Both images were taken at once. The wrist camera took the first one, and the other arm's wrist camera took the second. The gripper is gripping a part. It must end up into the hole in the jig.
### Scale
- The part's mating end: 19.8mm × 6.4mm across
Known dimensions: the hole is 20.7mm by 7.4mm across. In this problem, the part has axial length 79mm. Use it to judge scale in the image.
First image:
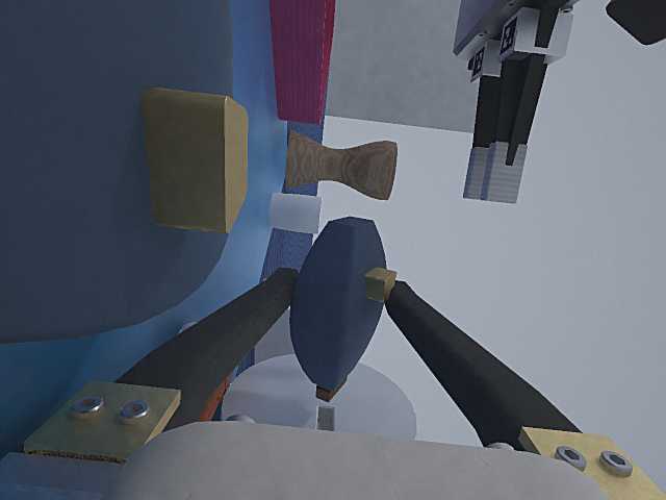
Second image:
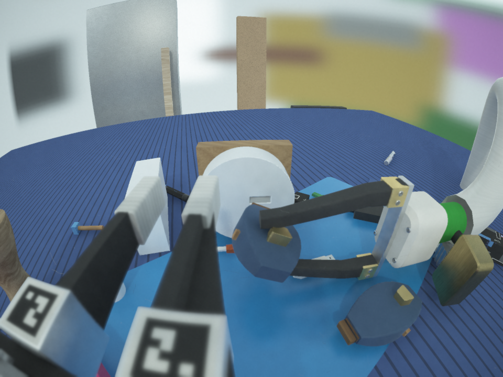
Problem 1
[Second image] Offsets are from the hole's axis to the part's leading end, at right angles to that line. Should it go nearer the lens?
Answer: No
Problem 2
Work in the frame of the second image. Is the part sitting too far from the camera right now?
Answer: No
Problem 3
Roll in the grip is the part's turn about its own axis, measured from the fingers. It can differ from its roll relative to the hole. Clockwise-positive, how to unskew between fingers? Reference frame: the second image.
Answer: -25.5°
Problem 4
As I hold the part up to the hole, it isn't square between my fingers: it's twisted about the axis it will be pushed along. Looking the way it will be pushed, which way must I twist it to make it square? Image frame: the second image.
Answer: Counterclockwise
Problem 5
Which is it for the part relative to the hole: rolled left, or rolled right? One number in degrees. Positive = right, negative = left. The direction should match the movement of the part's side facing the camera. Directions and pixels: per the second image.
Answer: 25.5
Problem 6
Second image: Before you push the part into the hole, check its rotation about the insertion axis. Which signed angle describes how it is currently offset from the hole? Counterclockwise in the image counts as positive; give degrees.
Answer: -25.5°
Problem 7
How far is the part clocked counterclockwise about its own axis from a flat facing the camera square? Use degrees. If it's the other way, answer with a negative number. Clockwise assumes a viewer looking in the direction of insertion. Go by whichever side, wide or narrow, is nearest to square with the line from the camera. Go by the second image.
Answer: -35.3
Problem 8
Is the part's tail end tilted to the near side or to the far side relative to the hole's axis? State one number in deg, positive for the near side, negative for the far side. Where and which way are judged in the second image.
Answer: -0.5
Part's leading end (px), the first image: (331, 389)
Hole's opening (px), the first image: (325, 421)
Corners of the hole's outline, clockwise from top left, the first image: (318, 406), (333, 407), (333, 437), (316, 436)
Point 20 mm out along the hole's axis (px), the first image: (330, 383)
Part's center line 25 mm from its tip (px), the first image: (337, 340)
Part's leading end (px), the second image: (260, 208)
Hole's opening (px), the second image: (260, 199)
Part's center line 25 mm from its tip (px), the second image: (263, 224)
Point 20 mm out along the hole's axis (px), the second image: (262, 211)
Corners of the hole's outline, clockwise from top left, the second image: (249, 197), (270, 196), (270, 202), (249, 203)
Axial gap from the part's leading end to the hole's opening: 15.9 mm
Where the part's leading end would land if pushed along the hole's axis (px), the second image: (258, 199)
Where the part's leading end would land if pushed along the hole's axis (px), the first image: (327, 419)
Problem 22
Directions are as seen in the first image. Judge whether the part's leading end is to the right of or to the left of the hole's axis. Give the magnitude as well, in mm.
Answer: 1.0 mm right
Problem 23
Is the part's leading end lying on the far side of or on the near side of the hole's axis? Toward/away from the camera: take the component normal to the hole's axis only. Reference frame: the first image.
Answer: Far side
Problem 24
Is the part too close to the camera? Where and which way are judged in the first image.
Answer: No.
